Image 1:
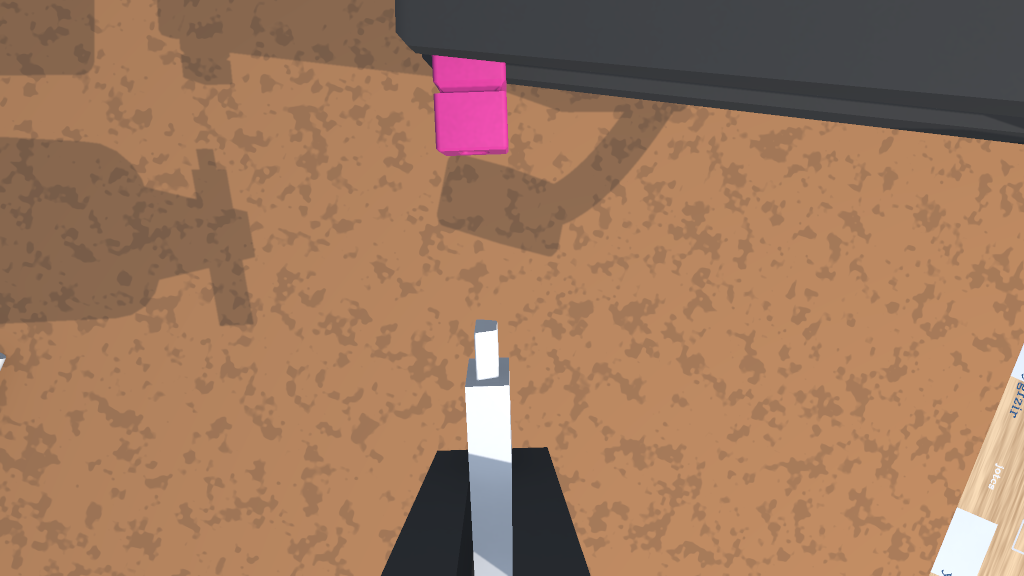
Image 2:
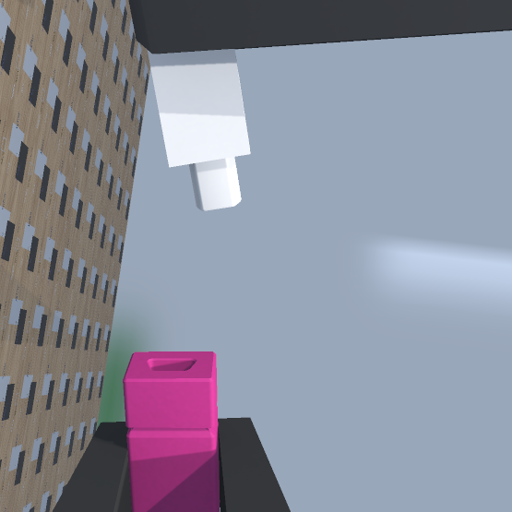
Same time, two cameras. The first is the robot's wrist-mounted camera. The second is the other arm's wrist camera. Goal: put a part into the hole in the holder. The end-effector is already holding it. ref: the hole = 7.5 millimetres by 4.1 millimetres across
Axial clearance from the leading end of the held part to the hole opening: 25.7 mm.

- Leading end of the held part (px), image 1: (486, 325)
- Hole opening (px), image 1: (474, 152)
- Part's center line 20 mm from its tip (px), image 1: (491, 448)
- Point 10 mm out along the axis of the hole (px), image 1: (476, 217)
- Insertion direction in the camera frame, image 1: [-0.03, -0.99, -0.12]
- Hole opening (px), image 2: (171, 364)
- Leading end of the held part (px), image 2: (218, 206)
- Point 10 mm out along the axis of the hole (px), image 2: (168, 305)
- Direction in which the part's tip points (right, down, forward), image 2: [0.17, 0.95, 0.28]
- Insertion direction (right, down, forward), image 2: [0.03, 0.96, 0.29]
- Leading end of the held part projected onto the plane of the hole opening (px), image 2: (222, 367)
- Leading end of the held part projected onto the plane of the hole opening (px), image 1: (479, 149)
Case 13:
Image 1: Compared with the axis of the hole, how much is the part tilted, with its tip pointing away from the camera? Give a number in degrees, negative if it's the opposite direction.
-8
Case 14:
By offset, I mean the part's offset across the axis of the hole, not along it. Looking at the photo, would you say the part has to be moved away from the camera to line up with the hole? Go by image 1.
Yes
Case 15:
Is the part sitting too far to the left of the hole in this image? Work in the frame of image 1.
No
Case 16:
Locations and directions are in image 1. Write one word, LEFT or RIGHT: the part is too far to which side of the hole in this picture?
RIGHT
